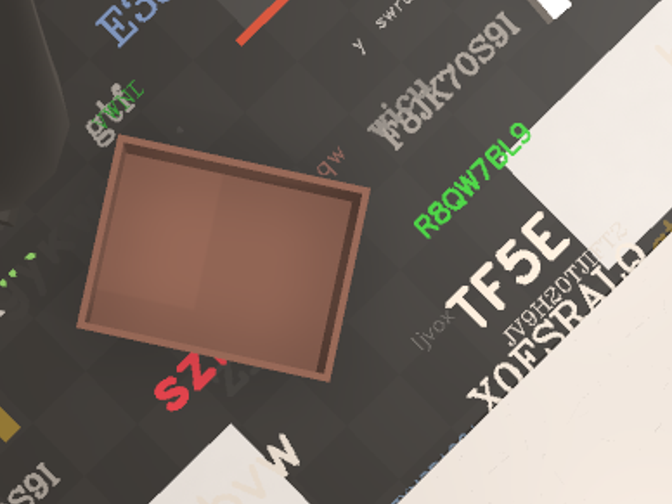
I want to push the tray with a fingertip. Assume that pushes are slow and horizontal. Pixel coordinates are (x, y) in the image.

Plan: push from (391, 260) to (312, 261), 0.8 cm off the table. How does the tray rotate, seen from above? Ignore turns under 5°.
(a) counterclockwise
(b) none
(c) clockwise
b

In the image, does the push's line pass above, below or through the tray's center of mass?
Through it

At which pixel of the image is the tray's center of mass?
(221, 261)
